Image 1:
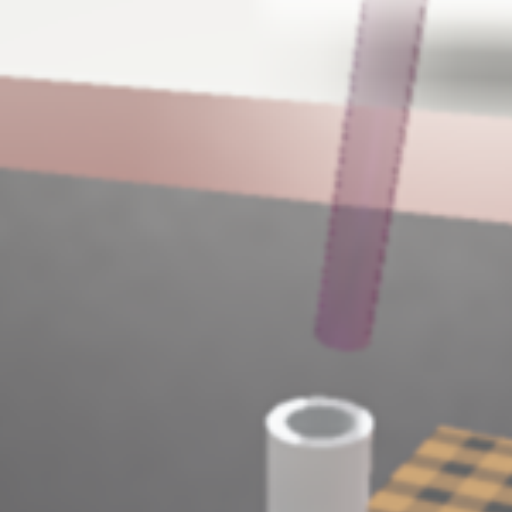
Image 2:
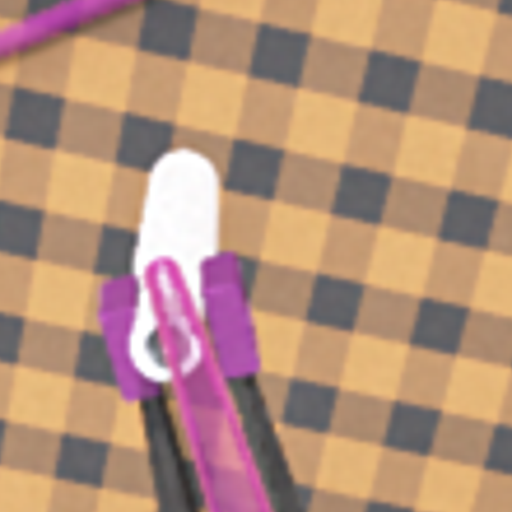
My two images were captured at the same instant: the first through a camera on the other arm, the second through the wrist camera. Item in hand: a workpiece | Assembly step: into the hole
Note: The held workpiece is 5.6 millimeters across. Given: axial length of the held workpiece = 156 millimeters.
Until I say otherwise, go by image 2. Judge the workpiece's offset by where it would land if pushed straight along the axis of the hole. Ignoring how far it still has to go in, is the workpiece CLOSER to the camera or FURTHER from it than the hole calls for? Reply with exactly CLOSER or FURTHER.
CLOSER

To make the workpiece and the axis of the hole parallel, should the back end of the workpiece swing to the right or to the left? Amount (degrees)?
left, 6°

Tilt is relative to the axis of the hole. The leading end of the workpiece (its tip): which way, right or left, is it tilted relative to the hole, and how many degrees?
Left, 6°

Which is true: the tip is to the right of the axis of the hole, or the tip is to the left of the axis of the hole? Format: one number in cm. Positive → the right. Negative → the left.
-0.2
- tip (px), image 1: (342, 337)
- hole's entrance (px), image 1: (319, 421)
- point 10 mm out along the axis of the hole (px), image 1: (322, 320)
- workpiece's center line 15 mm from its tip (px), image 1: (365, 185)
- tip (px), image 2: (163, 275)
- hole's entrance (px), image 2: (166, 346)
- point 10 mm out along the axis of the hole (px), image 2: (164, 367)
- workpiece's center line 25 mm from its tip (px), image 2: (179, 326)
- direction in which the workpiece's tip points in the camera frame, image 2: [-0.12, -0.44, 0.89]
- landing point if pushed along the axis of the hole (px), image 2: (164, 269)
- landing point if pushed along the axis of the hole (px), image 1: (340, 371)
